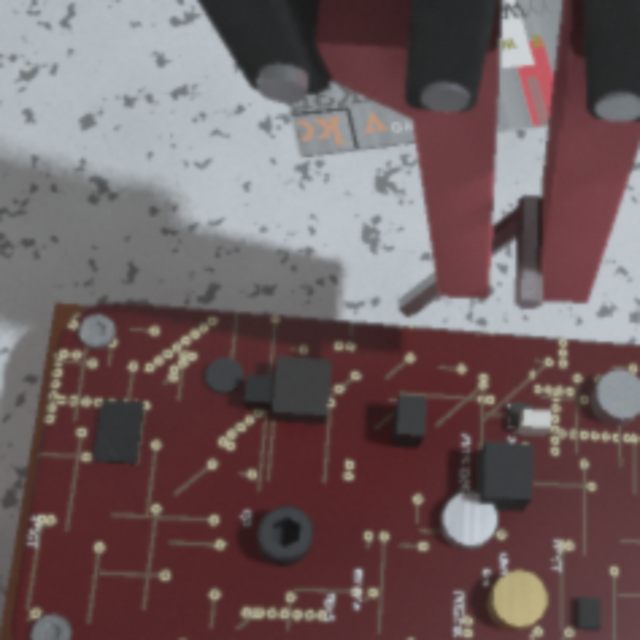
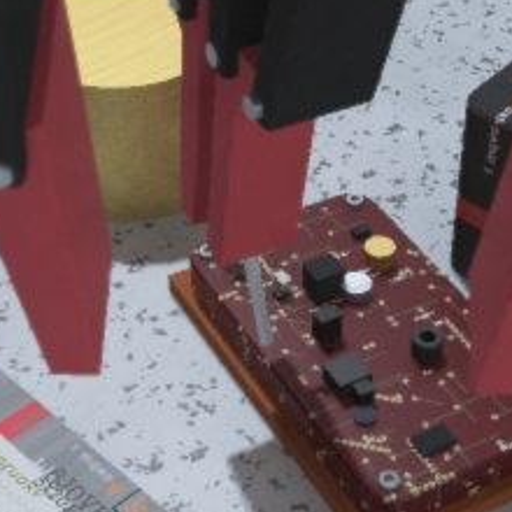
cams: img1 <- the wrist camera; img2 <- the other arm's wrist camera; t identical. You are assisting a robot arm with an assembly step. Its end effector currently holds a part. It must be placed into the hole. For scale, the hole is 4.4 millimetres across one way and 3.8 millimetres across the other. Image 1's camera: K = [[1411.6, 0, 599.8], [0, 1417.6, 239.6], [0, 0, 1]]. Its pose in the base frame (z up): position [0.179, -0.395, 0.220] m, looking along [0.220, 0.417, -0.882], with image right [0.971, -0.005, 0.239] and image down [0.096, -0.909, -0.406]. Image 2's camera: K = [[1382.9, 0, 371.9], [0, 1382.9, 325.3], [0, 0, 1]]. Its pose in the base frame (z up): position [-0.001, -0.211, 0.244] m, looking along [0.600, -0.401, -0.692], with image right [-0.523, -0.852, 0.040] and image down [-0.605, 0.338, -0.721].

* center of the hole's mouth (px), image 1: (286, 531)
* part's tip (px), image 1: (406, 307)
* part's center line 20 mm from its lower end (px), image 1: (469, 259)
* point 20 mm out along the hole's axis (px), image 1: (293, 496)
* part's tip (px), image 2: (267, 342)
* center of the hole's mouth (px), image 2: (427, 336)
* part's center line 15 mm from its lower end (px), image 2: (255, 284)
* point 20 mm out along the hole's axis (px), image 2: (433, 272)
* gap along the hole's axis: 0.002 m
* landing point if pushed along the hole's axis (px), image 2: (268, 347)
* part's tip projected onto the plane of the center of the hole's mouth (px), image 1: (405, 311)
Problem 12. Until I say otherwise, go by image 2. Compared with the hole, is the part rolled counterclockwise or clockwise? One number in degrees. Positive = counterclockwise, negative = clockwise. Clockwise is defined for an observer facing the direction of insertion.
-1
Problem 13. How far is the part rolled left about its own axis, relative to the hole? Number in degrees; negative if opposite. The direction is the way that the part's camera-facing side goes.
1
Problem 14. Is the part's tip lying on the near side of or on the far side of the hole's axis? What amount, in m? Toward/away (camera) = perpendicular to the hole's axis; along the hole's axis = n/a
0.006 m to the near side
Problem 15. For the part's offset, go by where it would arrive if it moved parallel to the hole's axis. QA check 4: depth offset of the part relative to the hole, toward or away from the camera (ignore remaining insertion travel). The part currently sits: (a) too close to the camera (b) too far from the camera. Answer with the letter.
a
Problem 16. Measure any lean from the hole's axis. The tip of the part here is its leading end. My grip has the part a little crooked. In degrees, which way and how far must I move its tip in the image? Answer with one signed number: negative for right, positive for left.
11°
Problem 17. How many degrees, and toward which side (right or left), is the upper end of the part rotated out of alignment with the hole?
11° to the left
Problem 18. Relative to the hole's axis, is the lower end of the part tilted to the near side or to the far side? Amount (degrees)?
16 degrees to the near side
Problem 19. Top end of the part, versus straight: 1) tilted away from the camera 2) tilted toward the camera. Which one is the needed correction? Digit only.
2
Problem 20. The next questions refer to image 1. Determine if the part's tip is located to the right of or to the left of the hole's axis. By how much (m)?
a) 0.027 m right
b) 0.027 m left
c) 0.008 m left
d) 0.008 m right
d
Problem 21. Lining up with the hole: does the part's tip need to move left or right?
left
